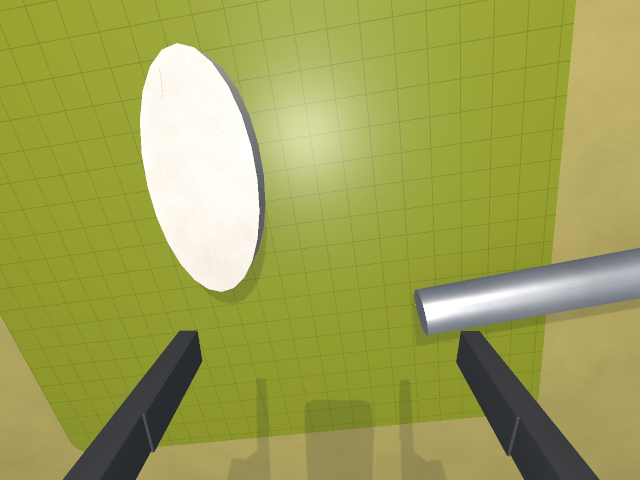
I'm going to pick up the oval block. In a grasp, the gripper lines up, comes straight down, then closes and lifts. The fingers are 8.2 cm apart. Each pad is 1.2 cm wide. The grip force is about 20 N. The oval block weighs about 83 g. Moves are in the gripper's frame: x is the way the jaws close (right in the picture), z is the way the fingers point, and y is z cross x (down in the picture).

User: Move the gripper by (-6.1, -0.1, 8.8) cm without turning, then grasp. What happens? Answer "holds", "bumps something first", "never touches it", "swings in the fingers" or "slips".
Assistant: holds

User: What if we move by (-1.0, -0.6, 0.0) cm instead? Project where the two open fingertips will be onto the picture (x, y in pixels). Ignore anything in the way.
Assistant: (165, 330) and (427, 330)

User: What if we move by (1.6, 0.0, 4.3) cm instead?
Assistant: (271, 284) and (457, 284)
